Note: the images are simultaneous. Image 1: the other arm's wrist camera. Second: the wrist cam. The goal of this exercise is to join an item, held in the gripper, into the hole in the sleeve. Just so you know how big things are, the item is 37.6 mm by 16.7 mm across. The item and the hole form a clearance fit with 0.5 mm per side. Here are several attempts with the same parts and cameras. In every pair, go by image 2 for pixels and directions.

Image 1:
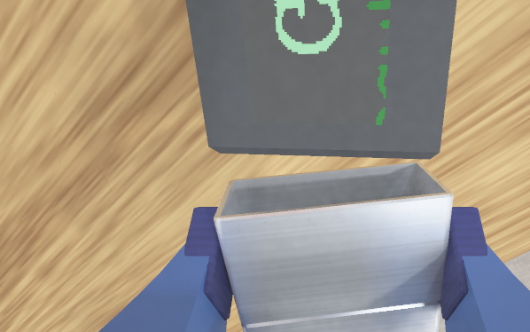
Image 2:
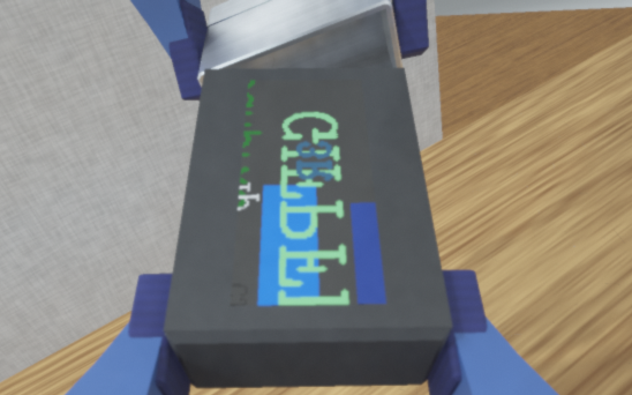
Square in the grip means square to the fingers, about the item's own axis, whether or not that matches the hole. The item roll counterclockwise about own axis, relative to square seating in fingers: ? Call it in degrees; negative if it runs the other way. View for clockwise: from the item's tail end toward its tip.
0
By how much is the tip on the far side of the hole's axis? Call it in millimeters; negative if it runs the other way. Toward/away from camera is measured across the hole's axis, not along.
-0.1
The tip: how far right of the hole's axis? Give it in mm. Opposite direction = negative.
-0.2
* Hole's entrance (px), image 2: (305, 88)
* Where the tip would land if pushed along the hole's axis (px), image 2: (304, 88)

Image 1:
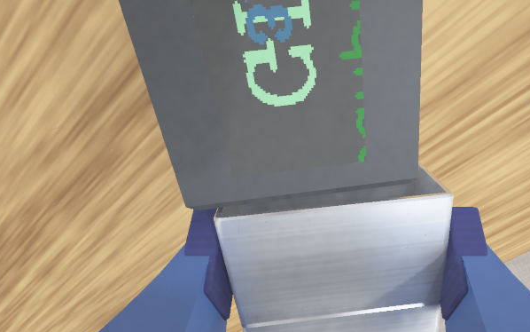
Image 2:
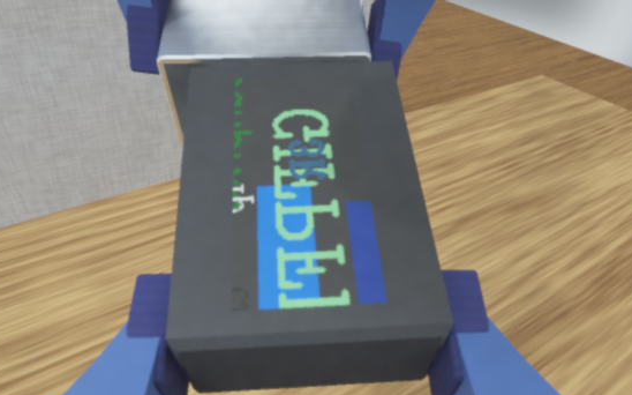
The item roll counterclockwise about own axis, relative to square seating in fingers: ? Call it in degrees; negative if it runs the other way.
0
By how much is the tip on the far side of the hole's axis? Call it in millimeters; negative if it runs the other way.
-2.0
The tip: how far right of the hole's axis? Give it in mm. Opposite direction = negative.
+5.0
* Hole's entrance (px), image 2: (268, 104)
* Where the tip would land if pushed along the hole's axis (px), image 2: (292, 95)

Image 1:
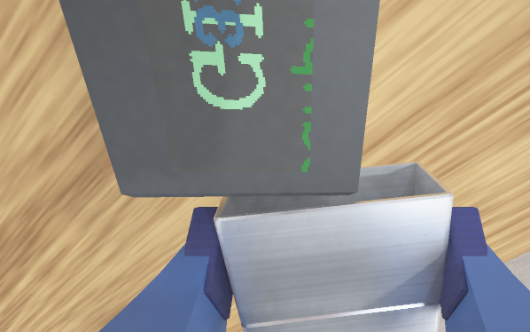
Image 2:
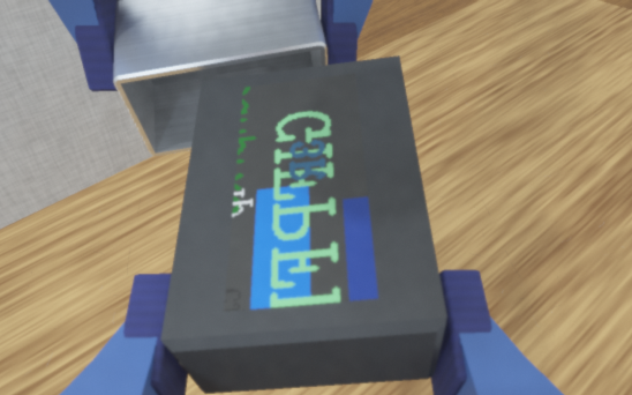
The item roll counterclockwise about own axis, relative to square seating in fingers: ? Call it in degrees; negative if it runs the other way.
+7
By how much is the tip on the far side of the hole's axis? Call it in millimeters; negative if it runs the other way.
-0.3
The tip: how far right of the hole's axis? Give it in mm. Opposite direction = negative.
+15.0
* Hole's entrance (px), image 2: (231, 105)
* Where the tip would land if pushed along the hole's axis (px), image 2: (302, 94)

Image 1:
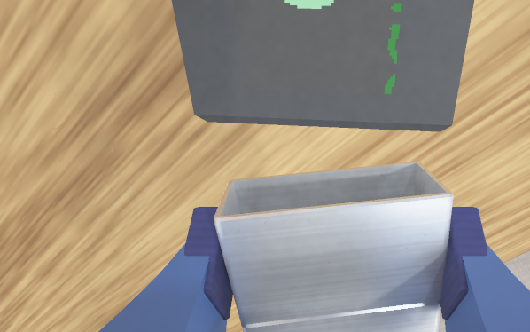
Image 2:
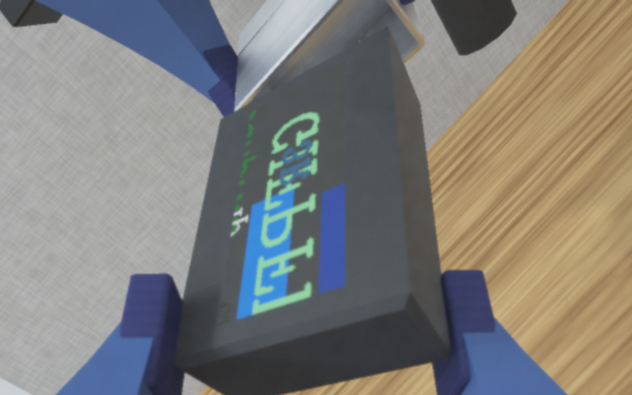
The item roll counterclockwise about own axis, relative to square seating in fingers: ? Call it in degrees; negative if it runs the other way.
+30
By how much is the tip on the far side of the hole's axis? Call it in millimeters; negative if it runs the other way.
-2.1
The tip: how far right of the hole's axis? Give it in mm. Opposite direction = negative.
-1.9
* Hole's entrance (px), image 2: (324, 80)
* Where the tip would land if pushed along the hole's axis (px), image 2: (315, 72)

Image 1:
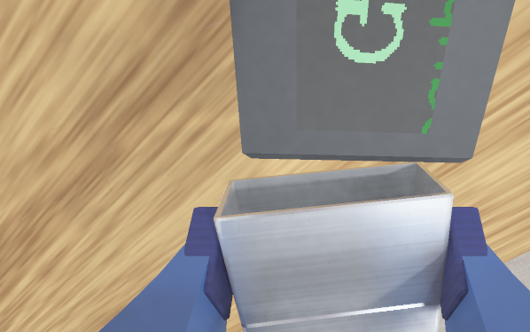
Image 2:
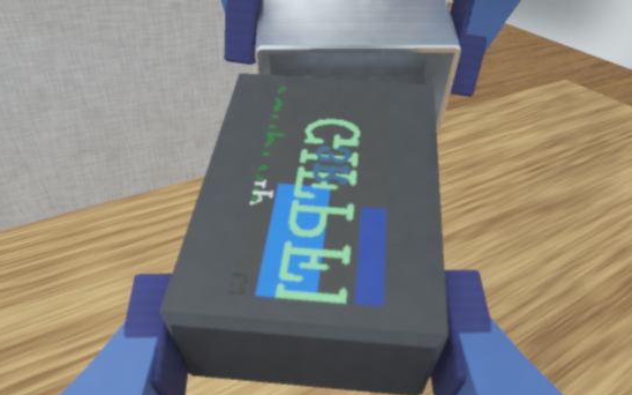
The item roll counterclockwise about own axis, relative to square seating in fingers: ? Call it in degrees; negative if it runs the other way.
0
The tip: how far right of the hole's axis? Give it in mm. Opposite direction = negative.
-4.6
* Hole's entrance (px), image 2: (355, 95)
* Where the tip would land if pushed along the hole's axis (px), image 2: (333, 95)
